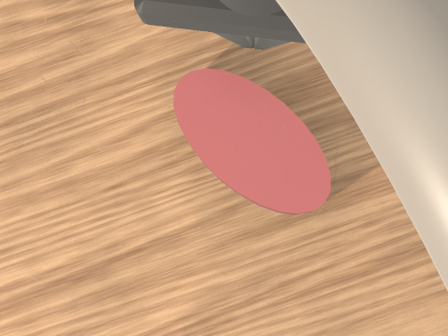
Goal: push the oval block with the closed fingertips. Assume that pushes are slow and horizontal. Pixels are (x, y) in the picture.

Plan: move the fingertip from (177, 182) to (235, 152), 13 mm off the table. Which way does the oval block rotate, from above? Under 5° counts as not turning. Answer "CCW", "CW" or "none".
none
